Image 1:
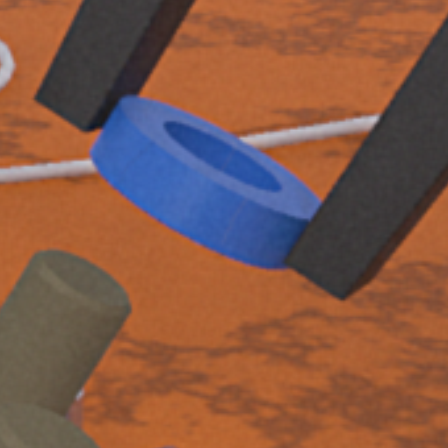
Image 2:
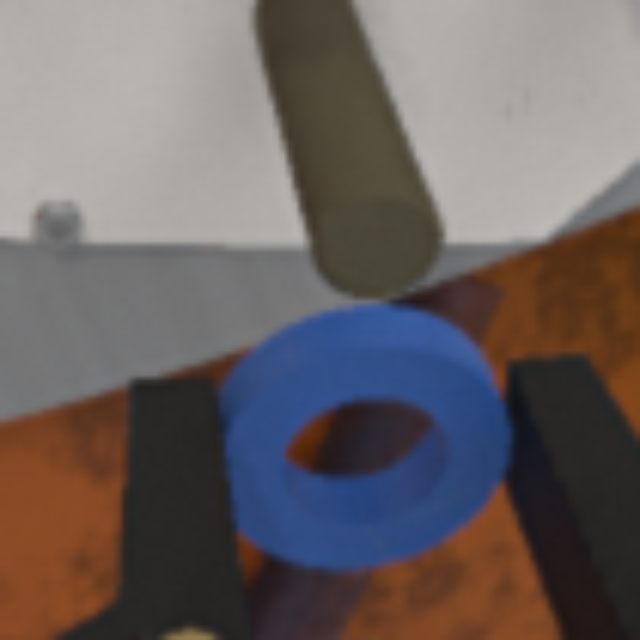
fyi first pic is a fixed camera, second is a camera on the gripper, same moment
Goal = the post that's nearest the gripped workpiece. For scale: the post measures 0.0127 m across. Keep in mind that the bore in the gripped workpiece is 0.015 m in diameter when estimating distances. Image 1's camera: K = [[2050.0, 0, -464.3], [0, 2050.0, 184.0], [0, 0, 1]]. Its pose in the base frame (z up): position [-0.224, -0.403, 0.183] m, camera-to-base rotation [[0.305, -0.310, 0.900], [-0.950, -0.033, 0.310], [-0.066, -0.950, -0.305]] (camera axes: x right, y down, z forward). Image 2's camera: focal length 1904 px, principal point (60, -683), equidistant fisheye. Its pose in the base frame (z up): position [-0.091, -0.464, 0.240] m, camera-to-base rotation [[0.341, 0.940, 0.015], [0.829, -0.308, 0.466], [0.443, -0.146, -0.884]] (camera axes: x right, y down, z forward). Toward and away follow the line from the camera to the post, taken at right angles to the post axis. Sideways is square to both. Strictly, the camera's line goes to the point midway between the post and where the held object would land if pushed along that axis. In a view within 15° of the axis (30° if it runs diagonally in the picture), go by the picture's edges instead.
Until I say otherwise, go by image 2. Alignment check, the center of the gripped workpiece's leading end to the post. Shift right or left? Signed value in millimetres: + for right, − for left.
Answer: 6.6
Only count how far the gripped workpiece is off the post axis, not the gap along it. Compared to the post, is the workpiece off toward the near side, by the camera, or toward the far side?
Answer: Toward the far side, 11.9 mm.
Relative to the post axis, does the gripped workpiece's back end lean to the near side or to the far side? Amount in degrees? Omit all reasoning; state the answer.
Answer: far side, 2.7°
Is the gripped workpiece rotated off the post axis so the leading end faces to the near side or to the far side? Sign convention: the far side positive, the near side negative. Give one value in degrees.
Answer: -2.7
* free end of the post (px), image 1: (85, 277)
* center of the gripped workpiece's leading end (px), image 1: (189, 207)
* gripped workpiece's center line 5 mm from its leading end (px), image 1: (212, 171)
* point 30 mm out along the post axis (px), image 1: (224, 54)
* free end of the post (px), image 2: (379, 247)
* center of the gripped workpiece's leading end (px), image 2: (354, 417)
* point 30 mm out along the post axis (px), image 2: (435, 418)
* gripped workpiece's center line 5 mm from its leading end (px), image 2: (362, 449)
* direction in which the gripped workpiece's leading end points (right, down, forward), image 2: [-0.01, -0.06, 1.00]
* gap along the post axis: 9.6 mm
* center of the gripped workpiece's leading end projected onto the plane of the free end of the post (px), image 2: (340, 364)
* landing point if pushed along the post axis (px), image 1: (147, 273)
